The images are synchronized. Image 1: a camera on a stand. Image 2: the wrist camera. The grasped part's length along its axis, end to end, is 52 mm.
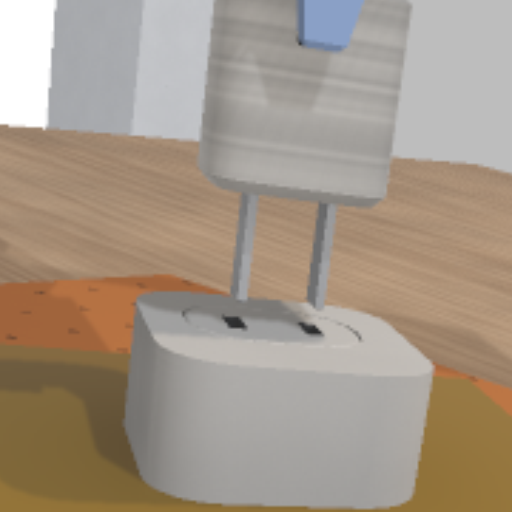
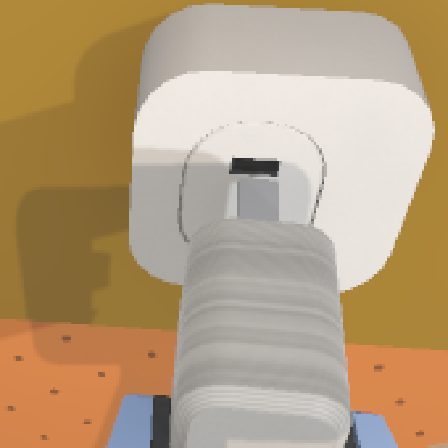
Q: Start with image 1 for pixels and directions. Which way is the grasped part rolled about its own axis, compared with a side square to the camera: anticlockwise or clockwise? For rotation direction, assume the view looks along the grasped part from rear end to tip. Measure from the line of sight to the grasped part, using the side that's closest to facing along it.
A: anticlockwise

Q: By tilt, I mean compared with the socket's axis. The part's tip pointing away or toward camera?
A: toward

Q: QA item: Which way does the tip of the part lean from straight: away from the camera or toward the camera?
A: The tip leans 2° toward the camera.

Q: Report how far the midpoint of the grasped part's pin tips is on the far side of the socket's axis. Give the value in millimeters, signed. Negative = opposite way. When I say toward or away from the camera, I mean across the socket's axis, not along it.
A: -0.3

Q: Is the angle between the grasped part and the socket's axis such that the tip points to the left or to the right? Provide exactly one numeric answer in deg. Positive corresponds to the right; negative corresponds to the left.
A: 0
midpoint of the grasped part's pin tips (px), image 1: (276, 302)
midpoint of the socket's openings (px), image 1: (273, 325)
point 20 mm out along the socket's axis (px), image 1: (288, 205)
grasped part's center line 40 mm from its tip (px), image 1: (306, 52)
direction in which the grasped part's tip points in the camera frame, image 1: [-0.16, 0.95, 0.25]
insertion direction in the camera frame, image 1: [-0.18, 0.94, 0.28]
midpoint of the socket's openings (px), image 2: (248, 198)
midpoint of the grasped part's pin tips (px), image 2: (251, 213)
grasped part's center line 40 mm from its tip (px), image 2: (250, 400)
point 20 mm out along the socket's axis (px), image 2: (253, 279)
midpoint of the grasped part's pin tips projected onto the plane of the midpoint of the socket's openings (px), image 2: (250, 198)
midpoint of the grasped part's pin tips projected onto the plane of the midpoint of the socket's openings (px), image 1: (273, 326)
